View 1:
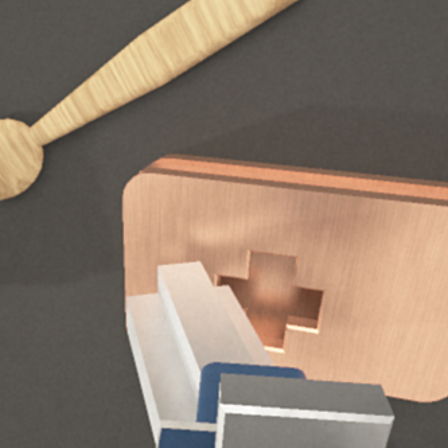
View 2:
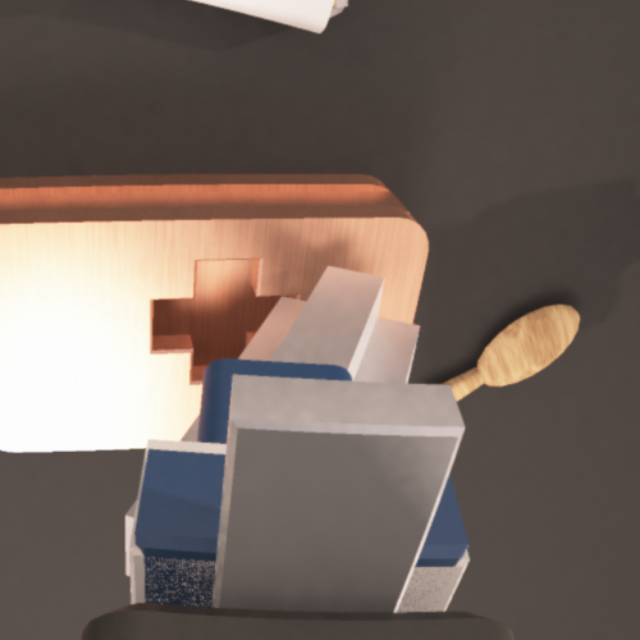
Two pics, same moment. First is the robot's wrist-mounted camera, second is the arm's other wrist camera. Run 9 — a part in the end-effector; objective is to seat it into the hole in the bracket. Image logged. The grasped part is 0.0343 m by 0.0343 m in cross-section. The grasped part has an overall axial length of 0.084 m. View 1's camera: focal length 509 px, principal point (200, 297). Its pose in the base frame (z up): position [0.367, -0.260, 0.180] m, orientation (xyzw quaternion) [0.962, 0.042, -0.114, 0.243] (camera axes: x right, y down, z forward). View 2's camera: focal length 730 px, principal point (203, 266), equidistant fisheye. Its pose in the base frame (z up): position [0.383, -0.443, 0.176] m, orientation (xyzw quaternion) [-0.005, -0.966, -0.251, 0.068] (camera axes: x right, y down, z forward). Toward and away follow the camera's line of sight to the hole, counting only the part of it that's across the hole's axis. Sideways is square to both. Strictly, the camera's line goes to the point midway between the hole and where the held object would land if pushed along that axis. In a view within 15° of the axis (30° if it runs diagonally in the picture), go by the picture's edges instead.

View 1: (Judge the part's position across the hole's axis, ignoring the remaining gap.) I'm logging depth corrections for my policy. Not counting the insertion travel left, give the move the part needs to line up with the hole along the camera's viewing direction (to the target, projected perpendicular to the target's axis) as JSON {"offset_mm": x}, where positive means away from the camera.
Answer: {"offset_mm": -9.5}
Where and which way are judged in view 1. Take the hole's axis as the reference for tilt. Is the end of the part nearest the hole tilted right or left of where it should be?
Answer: left
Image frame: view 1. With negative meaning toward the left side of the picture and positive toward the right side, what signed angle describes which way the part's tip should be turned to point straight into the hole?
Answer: +30°
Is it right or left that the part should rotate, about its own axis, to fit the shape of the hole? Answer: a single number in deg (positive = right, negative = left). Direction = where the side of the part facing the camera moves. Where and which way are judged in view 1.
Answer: 0
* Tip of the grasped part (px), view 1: (178, 308)
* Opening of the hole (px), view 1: (266, 303)
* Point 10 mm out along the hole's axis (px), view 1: (262, 318)
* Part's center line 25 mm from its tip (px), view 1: (197, 355)
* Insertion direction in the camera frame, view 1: [0.24, -0.46, 0.86]
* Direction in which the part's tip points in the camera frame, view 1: [-0.26, -0.55, 0.79]
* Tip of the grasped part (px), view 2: (346, 335)
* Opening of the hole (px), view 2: (224, 324)
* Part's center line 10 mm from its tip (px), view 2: (337, 354)
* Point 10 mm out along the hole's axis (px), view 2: (231, 348)
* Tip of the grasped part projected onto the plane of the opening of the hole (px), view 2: (335, 314)
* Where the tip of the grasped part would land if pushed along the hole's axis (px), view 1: (185, 295)
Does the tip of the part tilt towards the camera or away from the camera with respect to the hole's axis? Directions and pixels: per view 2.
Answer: Away
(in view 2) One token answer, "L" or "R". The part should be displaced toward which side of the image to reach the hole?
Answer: L
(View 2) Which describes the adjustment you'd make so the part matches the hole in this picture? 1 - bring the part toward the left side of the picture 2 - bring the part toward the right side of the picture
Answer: 1
